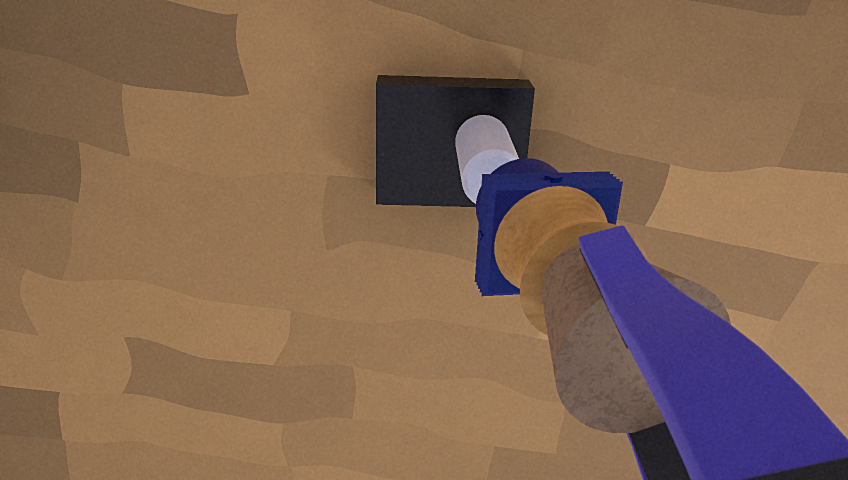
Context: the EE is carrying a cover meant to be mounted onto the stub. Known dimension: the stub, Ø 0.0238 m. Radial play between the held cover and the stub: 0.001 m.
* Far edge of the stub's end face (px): (501, 203)
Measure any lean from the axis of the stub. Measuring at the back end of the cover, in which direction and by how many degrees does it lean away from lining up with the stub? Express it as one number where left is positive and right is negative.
-8°
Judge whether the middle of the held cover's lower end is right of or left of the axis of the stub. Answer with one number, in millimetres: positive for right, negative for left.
7
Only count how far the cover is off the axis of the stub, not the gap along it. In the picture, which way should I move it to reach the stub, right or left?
left
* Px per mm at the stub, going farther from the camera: 2.5
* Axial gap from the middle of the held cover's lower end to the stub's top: 26 mm
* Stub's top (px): (493, 181)
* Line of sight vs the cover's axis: 27 deg
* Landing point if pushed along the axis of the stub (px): (511, 175)
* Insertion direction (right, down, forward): [-0.01, -0.45, 0.89]
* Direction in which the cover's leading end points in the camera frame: [-0.15, -0.41, 0.90]
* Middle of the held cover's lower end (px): (521, 203)
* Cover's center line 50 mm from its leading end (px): (574, 270)
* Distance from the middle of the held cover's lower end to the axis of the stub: 7 mm
